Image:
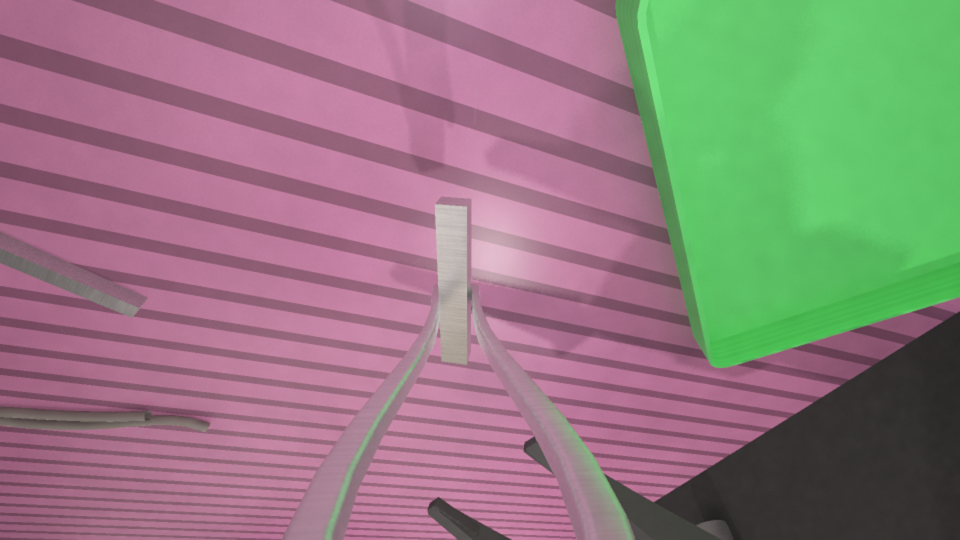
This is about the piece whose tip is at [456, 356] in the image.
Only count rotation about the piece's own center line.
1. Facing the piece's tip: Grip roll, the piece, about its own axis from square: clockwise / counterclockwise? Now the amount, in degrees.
14 degrees counterclockwise
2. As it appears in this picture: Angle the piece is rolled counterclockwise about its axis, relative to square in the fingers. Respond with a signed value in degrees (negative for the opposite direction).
-14
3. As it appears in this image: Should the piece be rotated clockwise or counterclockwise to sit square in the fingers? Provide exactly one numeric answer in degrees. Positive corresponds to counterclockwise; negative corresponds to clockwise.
14
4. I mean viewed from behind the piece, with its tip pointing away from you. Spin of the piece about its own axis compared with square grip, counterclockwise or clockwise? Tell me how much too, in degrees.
14 degrees clockwise
